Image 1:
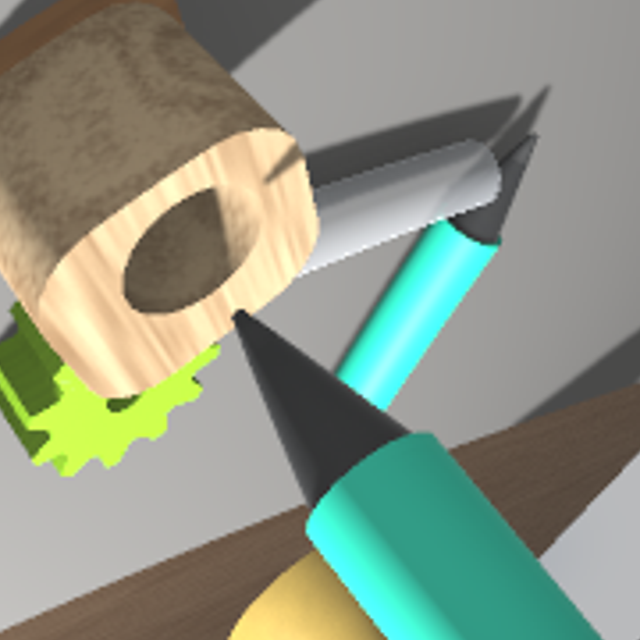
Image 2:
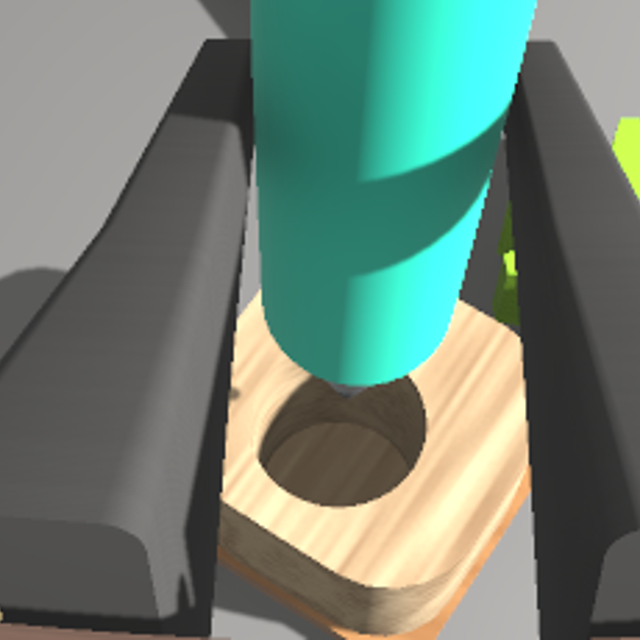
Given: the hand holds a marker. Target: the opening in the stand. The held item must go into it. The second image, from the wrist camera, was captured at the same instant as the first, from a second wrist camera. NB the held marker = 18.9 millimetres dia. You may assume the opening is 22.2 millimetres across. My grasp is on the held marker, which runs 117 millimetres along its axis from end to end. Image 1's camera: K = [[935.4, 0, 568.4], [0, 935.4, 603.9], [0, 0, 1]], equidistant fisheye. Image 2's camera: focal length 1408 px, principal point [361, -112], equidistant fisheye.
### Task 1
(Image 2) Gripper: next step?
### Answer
It's lined up and straight, so push it straight in.
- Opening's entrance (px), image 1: [194, 252]
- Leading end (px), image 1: [237, 314]
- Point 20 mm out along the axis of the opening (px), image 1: [277, 350]
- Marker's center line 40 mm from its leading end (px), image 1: [423, 551]
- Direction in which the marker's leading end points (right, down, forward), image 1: [-0.63, -0.77, 0.08]
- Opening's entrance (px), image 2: [338, 423]
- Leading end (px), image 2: [346, 391]
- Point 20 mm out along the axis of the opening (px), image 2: [338, 368]
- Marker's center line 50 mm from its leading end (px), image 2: [368, 207]
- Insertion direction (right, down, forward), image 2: [-0.02, 0.64, 0.76]
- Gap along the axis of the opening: 11.8 mm
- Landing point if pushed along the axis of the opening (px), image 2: [346, 422]
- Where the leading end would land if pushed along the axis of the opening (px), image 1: [190, 258]
